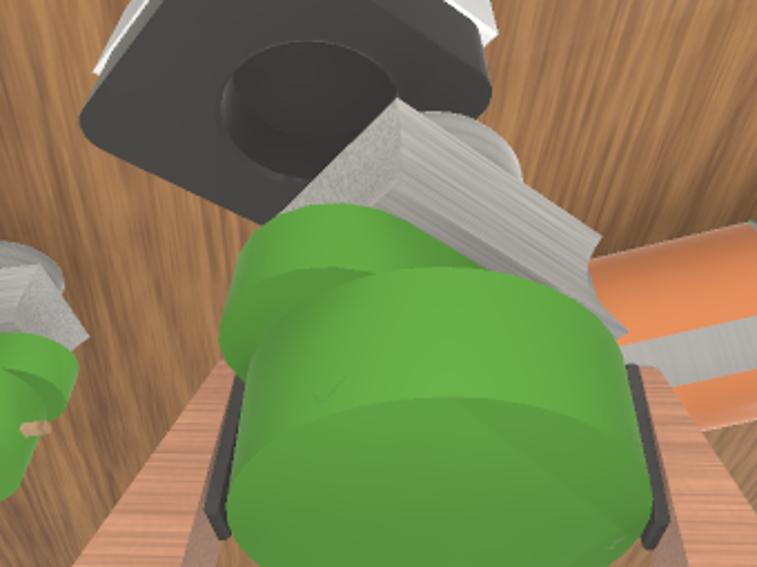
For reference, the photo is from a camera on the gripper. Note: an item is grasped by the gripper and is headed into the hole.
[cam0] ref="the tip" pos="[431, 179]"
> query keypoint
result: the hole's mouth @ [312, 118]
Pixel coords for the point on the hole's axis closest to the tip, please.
[307, 162]

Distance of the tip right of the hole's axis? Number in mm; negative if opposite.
20.6

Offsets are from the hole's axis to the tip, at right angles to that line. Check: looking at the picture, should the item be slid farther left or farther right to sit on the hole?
Farther left

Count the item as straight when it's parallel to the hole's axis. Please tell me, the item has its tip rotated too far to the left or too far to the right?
Too far to the right.

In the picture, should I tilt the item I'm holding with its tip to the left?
Yes

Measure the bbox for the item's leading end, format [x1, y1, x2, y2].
[346, 111, 515, 239]

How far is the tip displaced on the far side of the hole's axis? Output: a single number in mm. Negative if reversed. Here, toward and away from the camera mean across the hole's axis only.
4.0

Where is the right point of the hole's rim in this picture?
[401, 118]

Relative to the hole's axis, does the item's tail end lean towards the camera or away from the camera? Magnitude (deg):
3 deg towards

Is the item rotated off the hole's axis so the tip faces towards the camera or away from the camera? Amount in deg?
3 deg away

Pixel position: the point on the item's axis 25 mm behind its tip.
[434, 298]

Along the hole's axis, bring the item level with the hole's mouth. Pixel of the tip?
[427, 135]
